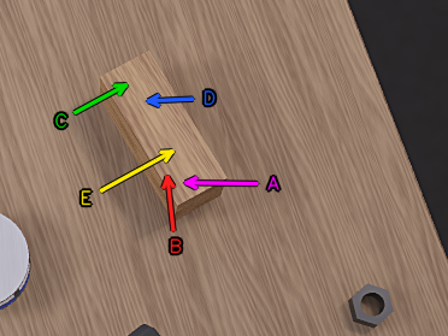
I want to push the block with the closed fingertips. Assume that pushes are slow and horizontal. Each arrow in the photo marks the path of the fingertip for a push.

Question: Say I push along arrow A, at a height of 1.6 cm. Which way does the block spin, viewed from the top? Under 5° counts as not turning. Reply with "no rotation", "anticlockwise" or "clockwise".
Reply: clockwise
